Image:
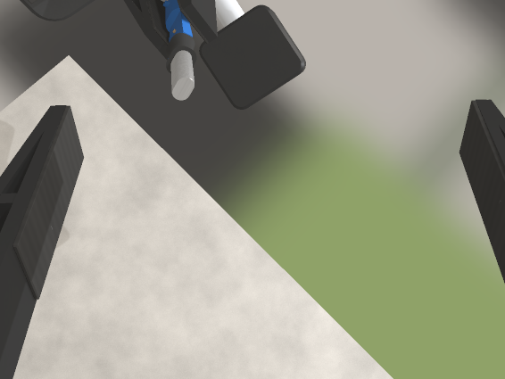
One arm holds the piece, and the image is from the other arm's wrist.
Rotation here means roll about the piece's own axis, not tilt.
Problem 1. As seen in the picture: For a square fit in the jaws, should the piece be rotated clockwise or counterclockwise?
clockwise

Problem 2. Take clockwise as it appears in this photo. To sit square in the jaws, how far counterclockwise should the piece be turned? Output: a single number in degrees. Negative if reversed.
-27.0
